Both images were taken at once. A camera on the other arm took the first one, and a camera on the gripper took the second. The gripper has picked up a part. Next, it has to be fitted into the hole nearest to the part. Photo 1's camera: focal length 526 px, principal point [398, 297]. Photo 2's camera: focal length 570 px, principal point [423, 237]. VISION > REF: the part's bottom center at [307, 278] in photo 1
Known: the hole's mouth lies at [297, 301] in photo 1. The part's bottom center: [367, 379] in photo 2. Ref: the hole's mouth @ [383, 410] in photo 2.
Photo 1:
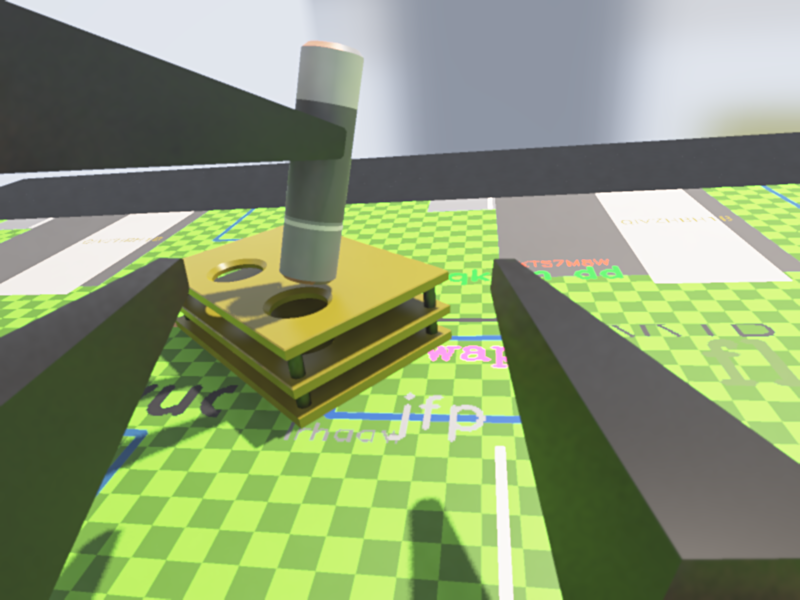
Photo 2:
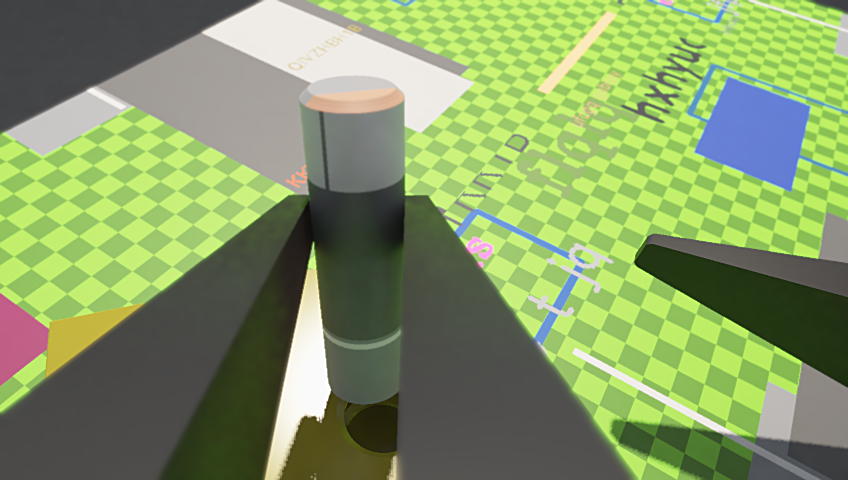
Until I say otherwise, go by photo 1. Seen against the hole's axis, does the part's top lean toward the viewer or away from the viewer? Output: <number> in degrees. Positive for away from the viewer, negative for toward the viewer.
7
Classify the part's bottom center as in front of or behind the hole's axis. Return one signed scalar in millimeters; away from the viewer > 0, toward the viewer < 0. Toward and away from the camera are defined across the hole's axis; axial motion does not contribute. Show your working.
Photo 1: bottom at [307, 278], hole at [297, 301]
Photo 2: bottom at [367, 379], hole at [383, 410]
Let g be the gap along the axis, d the offset away from photo 1's camera, and s the offset to the right in photo 1
s ≈ 4.8 mm
In photo 1 it looks 7.6 mm out along the axis: 0.9 g + 0.43 d - 0.01 s = 7.6
In photo 2 it looks -5.1 mm across the axis (right is positive): -0.99 d + 0.12 s = -5.1
Solving: g = 5.8 mm, d = 5.7 mm
Answer: 5.7
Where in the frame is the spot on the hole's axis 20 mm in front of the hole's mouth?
[287, 248]
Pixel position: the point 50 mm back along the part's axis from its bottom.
[323, 132]
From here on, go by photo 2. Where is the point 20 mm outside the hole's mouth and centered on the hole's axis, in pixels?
[387, 372]
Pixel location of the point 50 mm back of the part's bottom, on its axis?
[358, 208]
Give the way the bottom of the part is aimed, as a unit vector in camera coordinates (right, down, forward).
[-0.01, 0.86, 0.51]
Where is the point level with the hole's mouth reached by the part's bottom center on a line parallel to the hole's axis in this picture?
[366, 389]
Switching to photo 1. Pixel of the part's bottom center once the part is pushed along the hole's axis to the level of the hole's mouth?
[310, 292]
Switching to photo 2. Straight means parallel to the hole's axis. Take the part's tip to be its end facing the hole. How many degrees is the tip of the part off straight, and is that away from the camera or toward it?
17°, toward the camera
